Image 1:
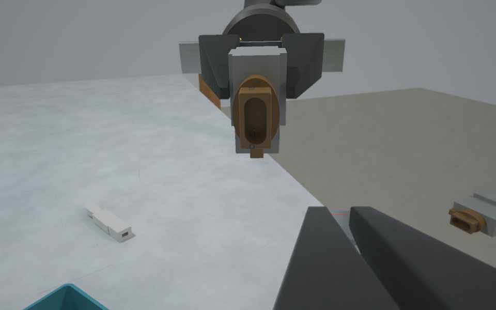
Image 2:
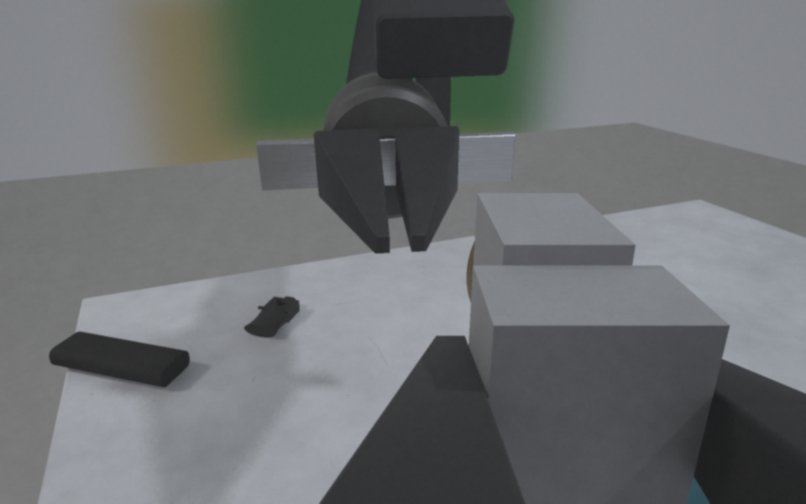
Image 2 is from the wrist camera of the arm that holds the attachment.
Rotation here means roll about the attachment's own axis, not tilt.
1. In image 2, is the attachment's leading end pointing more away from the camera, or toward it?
Away

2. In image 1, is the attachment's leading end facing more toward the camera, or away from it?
Toward
